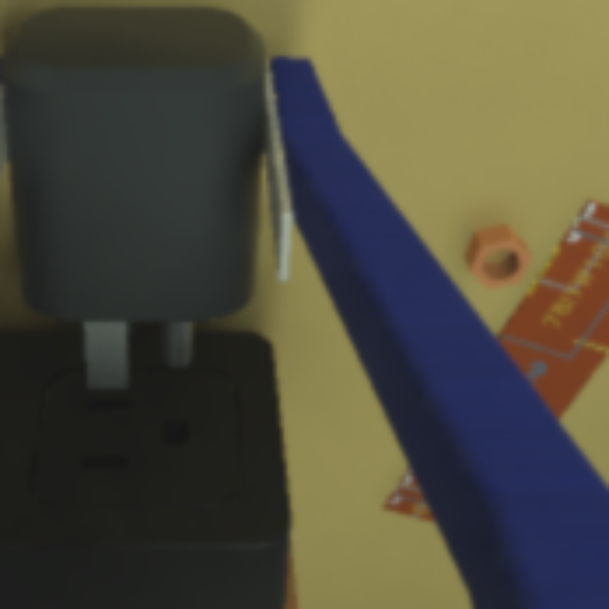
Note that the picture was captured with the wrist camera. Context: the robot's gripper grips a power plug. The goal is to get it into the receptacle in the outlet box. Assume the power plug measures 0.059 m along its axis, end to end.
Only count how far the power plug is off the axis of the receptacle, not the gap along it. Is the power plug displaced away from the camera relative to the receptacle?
Yes
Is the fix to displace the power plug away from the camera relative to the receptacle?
No
